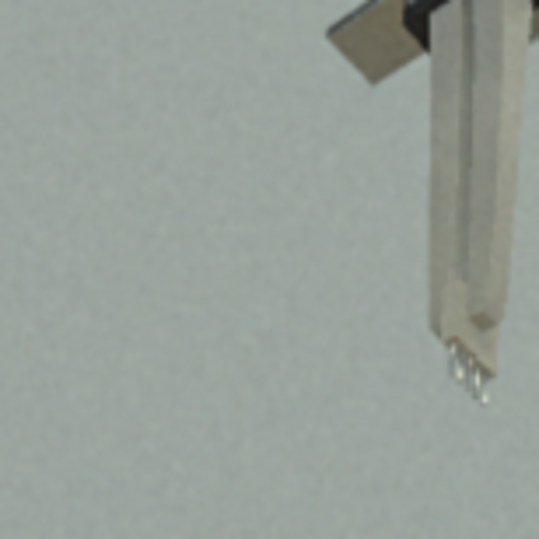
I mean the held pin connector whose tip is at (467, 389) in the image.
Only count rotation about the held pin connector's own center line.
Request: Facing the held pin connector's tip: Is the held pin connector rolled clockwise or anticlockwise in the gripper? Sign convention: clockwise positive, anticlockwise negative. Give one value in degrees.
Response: 5
